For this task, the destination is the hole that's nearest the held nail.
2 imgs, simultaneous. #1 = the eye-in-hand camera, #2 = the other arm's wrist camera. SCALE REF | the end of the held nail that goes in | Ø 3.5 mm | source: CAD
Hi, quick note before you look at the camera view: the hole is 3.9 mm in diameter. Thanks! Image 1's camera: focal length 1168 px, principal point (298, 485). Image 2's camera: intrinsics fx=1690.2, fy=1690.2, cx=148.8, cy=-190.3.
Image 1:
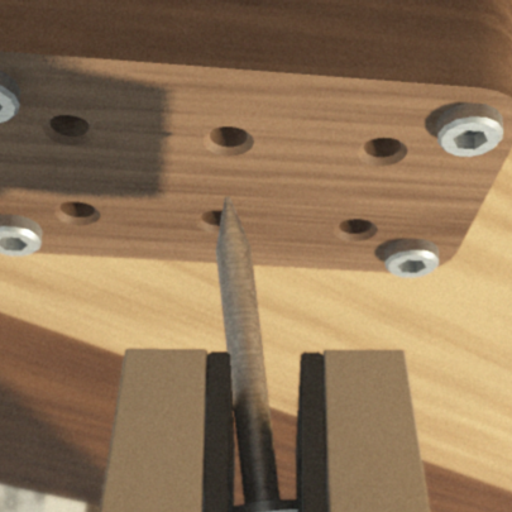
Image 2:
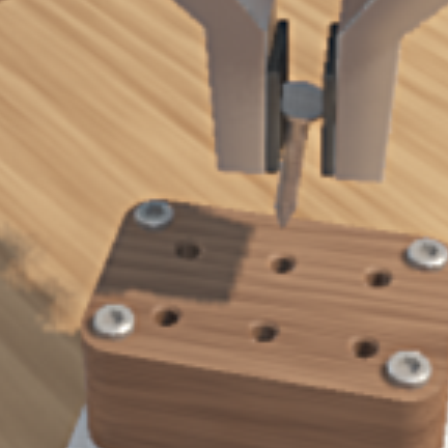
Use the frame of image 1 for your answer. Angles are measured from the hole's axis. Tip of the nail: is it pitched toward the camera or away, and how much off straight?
Toward, 11.4°

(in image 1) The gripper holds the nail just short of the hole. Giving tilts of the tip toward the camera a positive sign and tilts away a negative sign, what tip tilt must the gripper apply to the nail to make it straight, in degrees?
-11.4°

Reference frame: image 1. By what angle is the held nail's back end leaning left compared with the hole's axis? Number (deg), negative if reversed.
-7.0

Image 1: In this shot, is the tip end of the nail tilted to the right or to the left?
It's tilted to the left.

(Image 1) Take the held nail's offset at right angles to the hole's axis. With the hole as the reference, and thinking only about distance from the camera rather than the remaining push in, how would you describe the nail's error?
Closer to the camera than the target

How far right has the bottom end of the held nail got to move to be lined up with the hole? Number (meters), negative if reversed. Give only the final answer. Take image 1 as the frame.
0.0001
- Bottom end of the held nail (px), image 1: (227, 197)
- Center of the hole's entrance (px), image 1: (228, 141)
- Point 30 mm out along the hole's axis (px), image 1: (225, 418)
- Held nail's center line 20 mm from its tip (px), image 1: (250, 395)
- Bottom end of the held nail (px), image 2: (281, 227)
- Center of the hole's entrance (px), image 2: (281, 262)
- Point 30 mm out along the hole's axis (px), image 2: (281, 116)
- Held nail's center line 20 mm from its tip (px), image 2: (294, 149)
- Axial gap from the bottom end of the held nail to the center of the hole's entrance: 0.0069 m
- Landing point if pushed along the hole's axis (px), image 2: (281, 259)
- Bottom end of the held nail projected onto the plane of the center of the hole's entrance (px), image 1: (228, 137)

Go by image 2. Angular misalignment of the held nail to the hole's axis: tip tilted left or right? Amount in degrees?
5.6 deg left

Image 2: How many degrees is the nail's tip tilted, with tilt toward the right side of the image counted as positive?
-5.6°
